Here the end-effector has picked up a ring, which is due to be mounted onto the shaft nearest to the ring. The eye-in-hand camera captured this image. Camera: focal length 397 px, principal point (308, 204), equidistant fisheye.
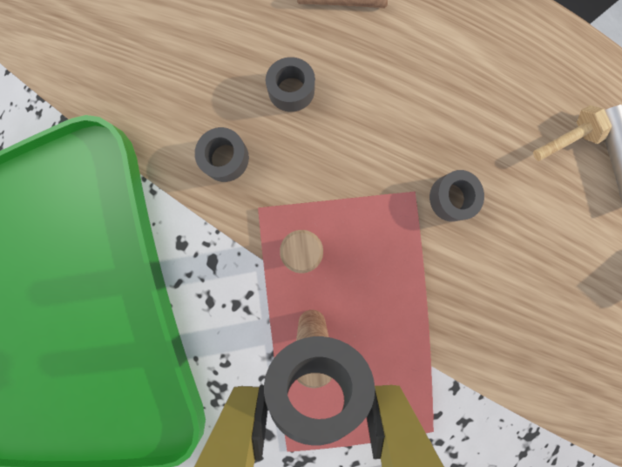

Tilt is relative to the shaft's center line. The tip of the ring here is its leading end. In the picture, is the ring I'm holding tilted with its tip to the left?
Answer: Yes

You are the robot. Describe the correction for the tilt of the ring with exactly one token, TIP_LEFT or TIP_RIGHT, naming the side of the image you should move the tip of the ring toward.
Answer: TIP_RIGHT

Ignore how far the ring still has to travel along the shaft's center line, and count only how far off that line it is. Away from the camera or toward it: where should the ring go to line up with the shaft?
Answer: Toward it

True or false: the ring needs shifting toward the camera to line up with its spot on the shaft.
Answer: True

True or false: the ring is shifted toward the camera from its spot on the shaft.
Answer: False

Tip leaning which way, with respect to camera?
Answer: Away from the camera.

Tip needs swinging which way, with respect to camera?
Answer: Toward the camera.
